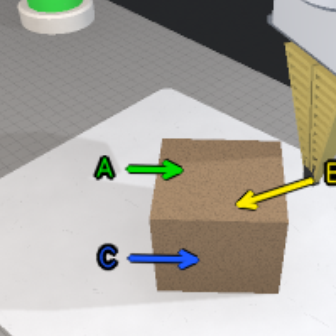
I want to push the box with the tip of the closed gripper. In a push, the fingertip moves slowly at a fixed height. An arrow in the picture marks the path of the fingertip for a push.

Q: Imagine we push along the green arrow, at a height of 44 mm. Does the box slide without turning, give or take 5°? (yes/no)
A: no
